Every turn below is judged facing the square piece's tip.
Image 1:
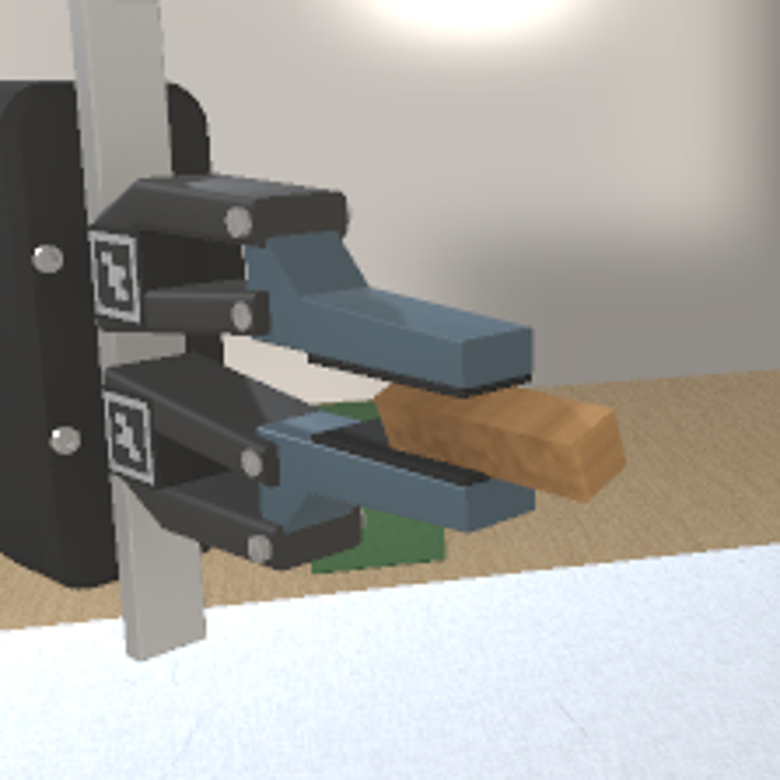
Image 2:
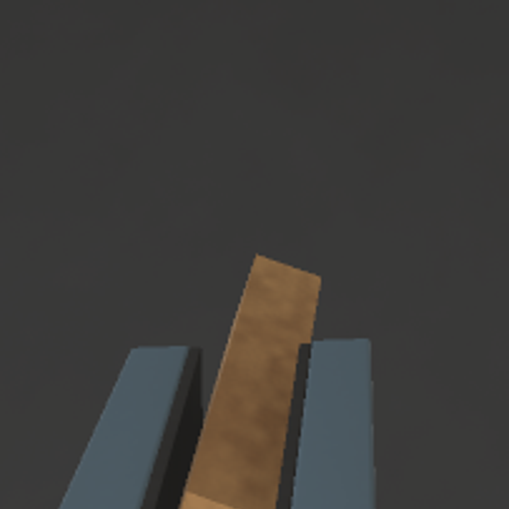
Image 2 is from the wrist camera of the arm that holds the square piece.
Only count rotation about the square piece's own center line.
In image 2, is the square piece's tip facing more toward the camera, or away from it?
Away

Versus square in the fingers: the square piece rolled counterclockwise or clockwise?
Counterclockwise

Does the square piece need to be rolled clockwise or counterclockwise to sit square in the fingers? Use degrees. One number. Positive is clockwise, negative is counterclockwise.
+19.9
